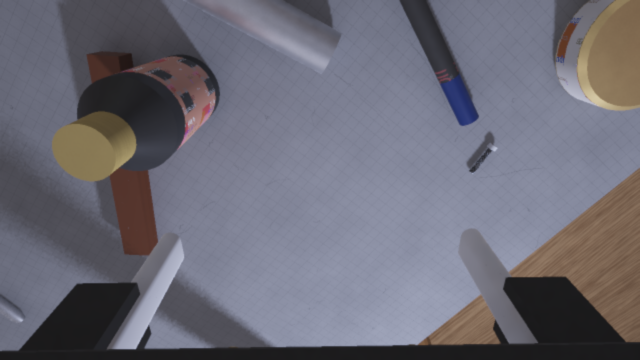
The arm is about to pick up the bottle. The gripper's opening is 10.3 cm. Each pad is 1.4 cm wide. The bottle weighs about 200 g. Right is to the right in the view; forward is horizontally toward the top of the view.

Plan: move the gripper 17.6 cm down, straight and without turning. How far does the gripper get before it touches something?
All the way

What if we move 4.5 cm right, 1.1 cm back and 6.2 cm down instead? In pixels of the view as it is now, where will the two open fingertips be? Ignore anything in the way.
[308, 194] and [498, 191]

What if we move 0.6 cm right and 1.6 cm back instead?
[205, 279] and [466, 276]

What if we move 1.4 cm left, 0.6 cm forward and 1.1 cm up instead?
[128, 248] and [430, 244]

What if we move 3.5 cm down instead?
[208, 201] and [432, 198]
